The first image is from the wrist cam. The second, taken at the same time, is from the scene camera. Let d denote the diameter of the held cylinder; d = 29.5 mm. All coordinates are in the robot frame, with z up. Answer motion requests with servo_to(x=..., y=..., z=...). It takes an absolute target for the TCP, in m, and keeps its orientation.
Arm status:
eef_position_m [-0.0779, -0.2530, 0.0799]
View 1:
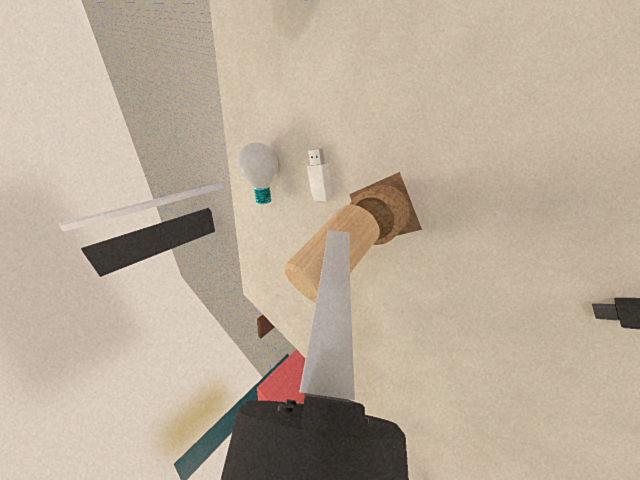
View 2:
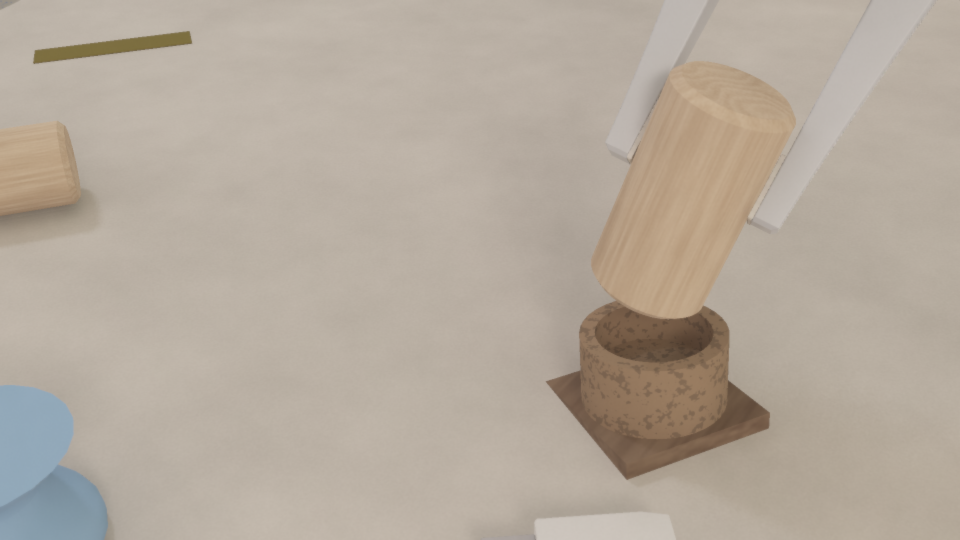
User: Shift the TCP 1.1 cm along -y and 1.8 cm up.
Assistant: servo_to(x=-0.0779, y=-0.2640, z=0.0979)
